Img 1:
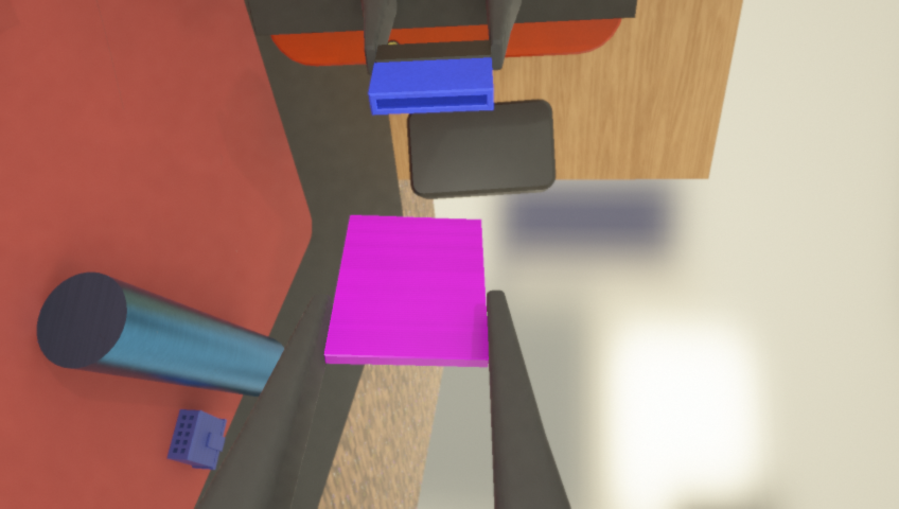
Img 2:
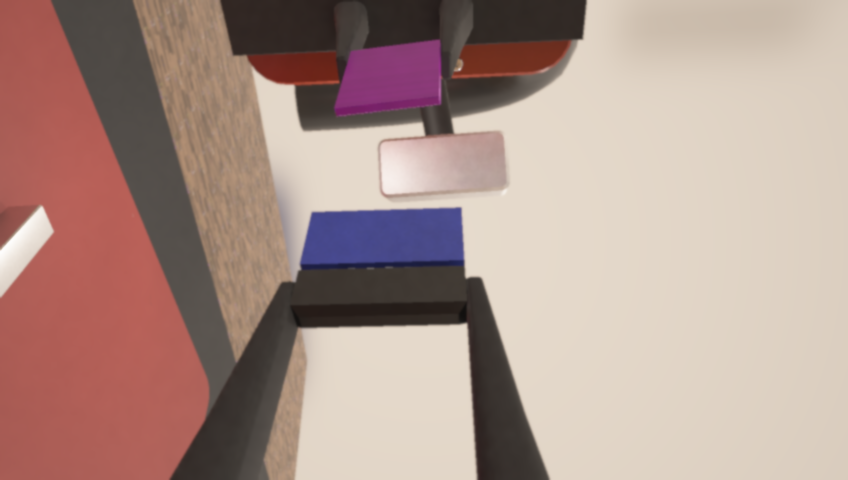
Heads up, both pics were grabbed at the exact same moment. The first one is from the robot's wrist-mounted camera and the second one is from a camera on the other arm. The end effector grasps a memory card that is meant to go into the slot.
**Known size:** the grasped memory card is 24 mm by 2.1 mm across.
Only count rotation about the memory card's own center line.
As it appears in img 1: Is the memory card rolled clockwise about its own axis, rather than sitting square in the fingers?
yes
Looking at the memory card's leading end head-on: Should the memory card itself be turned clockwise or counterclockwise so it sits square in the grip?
clockwise
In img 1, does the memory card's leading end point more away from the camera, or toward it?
away
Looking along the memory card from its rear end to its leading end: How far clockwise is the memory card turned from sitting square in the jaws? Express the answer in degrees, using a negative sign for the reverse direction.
5
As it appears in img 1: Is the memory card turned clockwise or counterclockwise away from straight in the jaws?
clockwise
